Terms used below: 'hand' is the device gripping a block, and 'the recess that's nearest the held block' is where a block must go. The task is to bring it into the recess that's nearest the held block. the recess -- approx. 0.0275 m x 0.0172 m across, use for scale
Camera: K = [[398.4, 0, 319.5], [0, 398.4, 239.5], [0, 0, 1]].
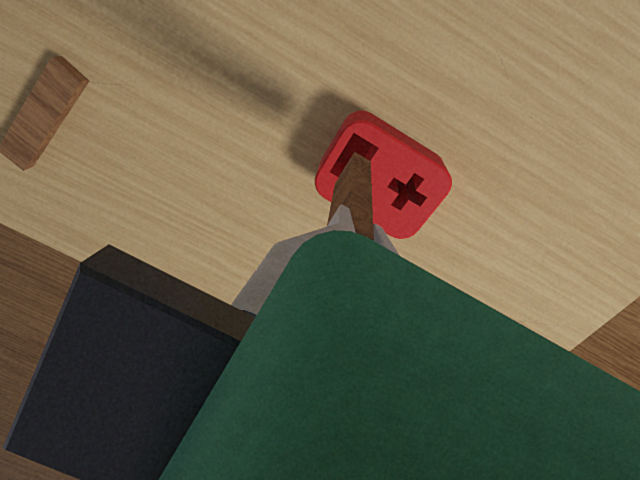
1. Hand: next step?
It's lined up and straight, so slide it straight in.
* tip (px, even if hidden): [352, 172]
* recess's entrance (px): [353, 160]
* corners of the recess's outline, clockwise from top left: [353, 132], [379, 147], [353, 186], [329, 172]
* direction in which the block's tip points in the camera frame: [0.10, -0.48, 0.87]
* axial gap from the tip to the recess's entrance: 24.1 mm
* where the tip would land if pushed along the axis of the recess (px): [353, 158]
